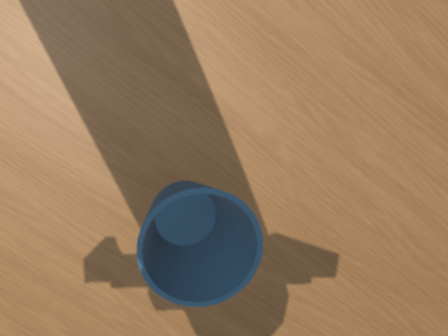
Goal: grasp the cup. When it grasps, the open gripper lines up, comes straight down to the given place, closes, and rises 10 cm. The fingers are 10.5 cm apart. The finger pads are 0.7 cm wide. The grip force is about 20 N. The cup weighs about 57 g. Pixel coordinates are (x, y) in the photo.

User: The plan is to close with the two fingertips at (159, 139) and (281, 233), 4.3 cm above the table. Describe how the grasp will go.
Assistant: A finger catches its edge, and pushes it aside.
